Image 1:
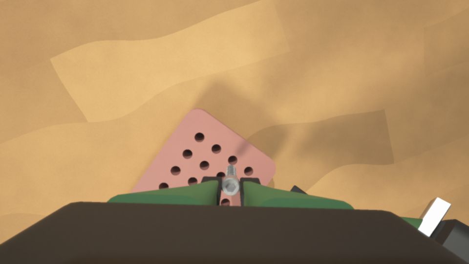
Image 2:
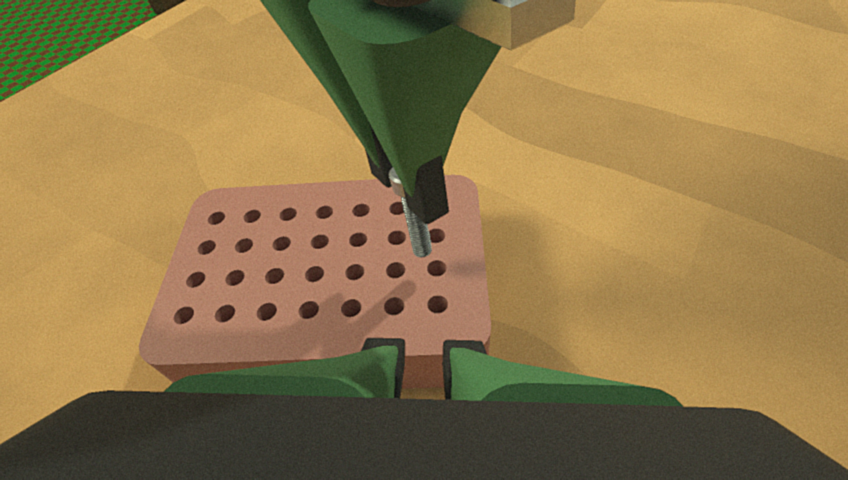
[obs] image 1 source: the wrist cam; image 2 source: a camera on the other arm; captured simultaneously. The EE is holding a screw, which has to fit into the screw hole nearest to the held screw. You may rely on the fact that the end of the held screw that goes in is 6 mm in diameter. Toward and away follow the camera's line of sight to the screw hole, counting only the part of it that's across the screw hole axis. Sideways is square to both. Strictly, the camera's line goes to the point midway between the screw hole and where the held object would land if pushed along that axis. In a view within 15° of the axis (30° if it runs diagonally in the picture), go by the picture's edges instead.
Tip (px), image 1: x=231, y=169
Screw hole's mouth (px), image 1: x=232, y=160
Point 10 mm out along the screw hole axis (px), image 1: x=234, y=164
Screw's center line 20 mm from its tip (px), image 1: x=230, y=179
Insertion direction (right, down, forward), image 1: [-0.11, -0.12, 0.99]
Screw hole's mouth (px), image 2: x=436, y=268
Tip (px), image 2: x=422, y=251
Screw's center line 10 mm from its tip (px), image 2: x=418, y=228
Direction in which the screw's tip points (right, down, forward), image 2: [0.13, 0.69, 0.71]
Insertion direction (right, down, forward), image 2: [0.08, 0.61, 0.79]
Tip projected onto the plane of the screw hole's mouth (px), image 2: x=425, y=268
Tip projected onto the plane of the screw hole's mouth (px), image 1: x=229, y=164
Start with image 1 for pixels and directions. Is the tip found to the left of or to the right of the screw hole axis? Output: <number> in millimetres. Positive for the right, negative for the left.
-3.2
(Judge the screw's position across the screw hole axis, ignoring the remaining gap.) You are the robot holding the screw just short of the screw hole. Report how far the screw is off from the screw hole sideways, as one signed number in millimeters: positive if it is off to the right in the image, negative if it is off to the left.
-3.2 mm
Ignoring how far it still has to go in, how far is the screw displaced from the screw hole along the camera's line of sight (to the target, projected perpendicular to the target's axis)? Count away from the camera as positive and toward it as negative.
+2.0 mm
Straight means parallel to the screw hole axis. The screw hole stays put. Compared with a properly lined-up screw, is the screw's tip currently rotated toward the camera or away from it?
The tip is rotated 3° away from the camera.
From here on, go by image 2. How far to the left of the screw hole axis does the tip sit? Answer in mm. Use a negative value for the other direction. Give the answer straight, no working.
3.8
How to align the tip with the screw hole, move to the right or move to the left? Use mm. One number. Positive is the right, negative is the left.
3.8
